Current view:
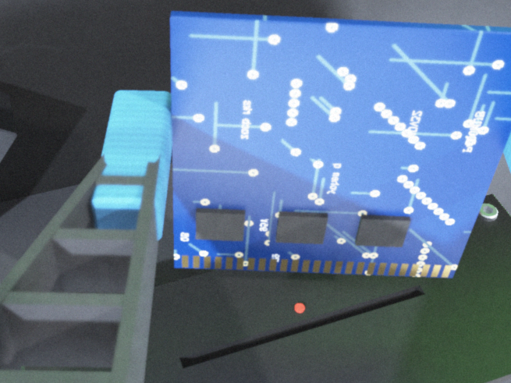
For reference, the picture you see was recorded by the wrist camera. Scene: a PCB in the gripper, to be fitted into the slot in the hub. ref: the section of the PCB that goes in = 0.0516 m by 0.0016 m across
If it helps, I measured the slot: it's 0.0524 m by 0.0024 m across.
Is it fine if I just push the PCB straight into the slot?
Not yet. Turn the PCB 20° counterclockwise, as seen from its rear end. Then slide it straight in.
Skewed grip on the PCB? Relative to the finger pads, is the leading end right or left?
left
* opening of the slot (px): (307, 324)
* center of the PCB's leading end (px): (313, 270)
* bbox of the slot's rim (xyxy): [179, 285, 425, 368]
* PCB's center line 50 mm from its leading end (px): (354, 57)
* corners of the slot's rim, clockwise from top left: (179, 357), (419, 285), (425, 294), (182, 368)
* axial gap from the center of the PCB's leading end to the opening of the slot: 17.2 mm
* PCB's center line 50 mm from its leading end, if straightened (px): (343, 52)
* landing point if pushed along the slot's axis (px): (306, 323)
